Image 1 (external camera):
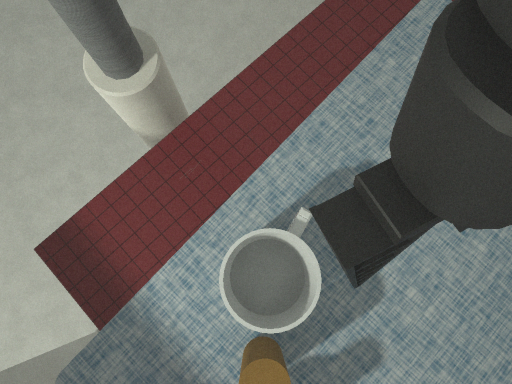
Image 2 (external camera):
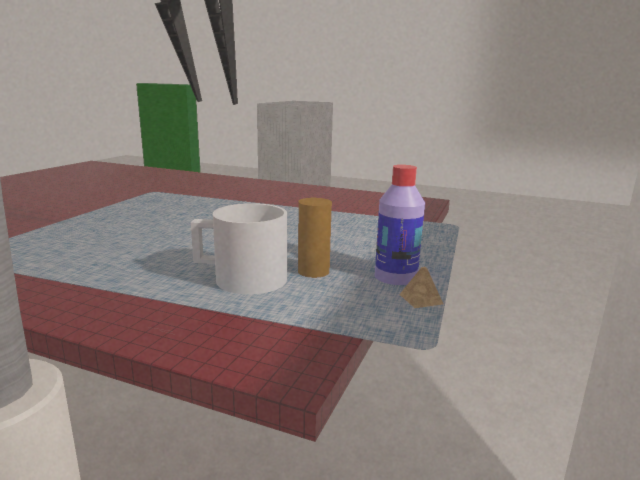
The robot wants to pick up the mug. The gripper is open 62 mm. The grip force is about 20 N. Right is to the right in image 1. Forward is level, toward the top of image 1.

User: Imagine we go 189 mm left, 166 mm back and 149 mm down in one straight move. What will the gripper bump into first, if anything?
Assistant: Nothing
